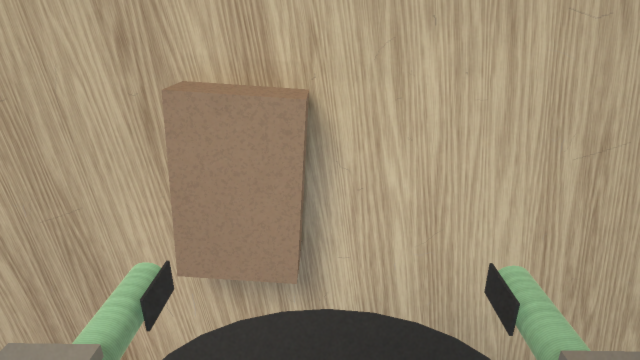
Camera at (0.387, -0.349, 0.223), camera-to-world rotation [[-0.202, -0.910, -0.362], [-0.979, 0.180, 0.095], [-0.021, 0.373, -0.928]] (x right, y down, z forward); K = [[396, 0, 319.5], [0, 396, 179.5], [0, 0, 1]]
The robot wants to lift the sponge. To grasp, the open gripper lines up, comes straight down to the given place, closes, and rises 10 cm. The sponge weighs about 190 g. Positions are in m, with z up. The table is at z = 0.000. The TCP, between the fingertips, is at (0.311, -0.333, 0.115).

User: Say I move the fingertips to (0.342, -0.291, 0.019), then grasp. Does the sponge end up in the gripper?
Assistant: Yes

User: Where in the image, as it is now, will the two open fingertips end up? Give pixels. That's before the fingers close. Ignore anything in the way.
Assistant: (143, 132) and (335, 132)

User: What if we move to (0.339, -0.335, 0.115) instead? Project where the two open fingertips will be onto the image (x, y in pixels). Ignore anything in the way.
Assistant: (145, 197) and (486, 198)

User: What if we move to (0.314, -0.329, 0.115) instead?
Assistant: (156, 268) and (472, 271)

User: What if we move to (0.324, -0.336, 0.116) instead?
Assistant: (164, 241) and (494, 243)

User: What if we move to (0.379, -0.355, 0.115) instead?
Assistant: (163, 46) and (560, 45)

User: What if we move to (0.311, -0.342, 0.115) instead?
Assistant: (196, 270) and (512, 273)

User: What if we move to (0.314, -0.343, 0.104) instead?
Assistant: (205, 244) and (502, 246)
